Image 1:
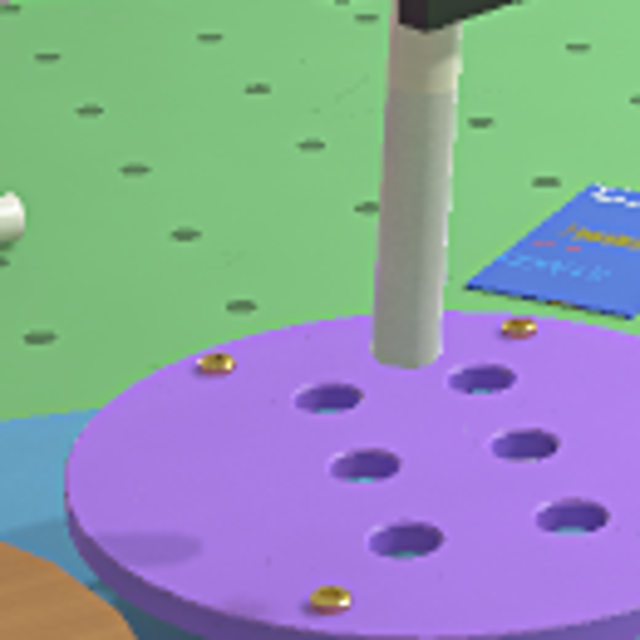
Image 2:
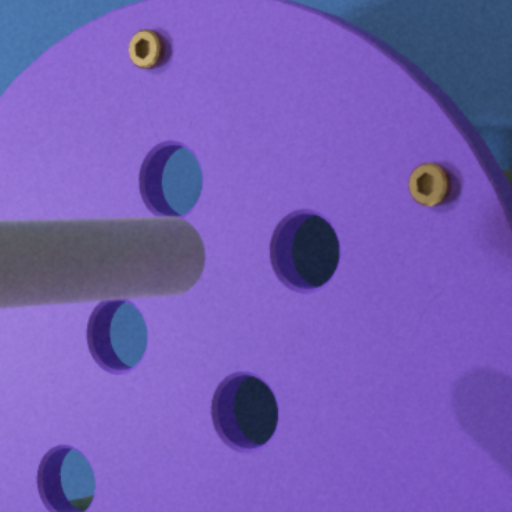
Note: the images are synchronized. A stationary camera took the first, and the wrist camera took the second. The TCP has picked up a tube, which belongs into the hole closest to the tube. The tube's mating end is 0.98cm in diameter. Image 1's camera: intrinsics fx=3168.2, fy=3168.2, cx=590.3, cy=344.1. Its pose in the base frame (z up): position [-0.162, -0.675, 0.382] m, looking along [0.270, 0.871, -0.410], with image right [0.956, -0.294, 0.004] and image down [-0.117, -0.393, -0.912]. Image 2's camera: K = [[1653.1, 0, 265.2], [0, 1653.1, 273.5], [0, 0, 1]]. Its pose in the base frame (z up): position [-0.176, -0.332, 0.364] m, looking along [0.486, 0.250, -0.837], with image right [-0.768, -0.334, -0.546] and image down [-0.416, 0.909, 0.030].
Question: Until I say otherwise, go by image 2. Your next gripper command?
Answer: Tilt the tube's rear end 7 deg toward the viewer, pivoting on its tip. Move the tube 1 mm toward the viewer. Then guide it straight in.
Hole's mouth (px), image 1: x=403, y=539
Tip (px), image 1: x=404, y=357
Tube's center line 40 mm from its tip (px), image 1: x=422, y=82
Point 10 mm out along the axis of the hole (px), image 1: x=402, y=477
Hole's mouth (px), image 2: x=305, y=251
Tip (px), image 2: x=178, y=255
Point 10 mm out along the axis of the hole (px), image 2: x=265, y=252
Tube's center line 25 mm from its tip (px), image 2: x=28, y=263
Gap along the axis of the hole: 29 mm
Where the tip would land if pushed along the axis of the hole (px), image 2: x=300, y=251
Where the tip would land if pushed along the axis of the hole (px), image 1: x=408, y=537

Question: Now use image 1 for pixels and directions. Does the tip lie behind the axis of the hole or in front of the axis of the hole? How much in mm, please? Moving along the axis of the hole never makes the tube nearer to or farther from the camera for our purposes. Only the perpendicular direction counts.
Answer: 0 mm

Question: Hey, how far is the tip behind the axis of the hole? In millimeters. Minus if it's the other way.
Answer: 0

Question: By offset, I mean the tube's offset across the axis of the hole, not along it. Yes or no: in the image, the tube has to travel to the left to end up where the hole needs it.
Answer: Yes

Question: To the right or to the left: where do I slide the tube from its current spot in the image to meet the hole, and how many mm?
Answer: To the left, 1 mm

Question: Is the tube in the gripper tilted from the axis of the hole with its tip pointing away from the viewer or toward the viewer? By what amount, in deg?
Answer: Toward, 5 deg
